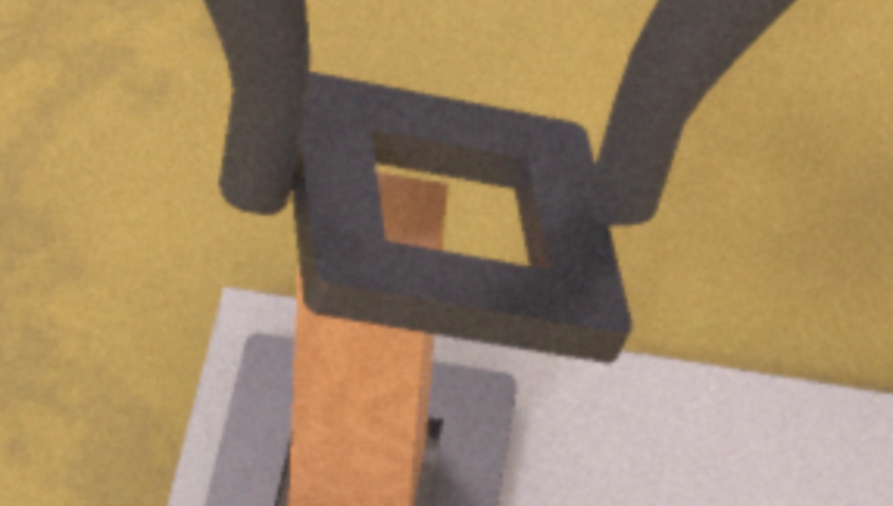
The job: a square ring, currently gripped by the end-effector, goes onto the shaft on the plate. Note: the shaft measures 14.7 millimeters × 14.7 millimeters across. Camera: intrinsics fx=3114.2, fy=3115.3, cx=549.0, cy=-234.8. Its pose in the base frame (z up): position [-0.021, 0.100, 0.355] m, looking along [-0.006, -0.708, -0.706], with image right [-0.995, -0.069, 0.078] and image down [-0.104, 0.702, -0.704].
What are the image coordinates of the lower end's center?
[445, 230]
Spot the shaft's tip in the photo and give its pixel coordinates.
[374, 224]
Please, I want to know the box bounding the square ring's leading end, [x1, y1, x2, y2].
[280, 99, 620, 367]
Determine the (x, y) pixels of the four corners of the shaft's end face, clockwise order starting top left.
[322, 163], [448, 183], [427, 287], [297, 266]
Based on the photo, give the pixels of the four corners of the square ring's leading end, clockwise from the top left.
[280, 99], [572, 154], [620, 367], [303, 314]
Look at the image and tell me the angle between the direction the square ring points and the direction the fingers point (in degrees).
18°
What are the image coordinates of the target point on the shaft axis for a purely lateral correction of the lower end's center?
[377, 178]
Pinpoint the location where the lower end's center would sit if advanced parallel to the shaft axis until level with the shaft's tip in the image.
[441, 276]
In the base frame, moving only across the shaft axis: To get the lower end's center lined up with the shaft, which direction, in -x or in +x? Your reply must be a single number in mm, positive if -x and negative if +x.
-8.2
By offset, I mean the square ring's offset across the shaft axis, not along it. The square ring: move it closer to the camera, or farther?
Farther
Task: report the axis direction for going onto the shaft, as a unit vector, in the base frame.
[0.00, 0.00, -1.00]
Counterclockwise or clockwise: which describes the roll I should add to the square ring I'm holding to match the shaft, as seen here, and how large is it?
Clockwise, 13°.
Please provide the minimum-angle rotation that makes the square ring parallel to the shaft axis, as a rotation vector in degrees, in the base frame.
[-15, 14, 0]
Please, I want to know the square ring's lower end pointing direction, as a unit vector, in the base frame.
[0.24, 0.26, -0.93]
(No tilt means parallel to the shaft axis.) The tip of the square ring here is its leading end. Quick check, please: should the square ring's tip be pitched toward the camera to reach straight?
No
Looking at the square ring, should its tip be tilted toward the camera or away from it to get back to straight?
away
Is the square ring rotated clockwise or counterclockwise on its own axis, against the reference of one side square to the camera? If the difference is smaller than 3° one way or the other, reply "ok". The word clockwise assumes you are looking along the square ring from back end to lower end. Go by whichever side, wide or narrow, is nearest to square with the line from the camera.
Counterclockwise
